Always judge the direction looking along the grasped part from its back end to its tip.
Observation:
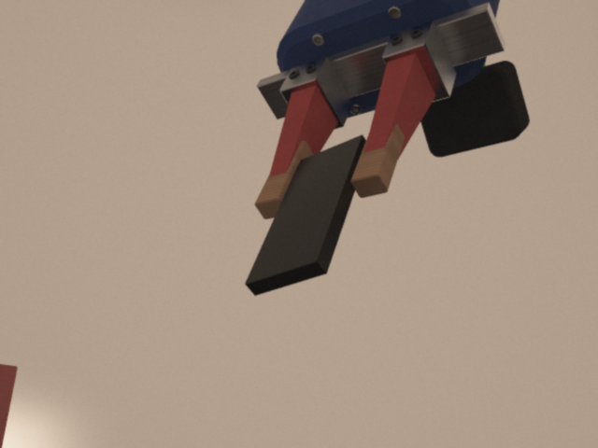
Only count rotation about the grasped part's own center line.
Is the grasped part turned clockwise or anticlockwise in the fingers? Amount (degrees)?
clockwise, 6°
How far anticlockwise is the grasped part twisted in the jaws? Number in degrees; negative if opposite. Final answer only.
-6
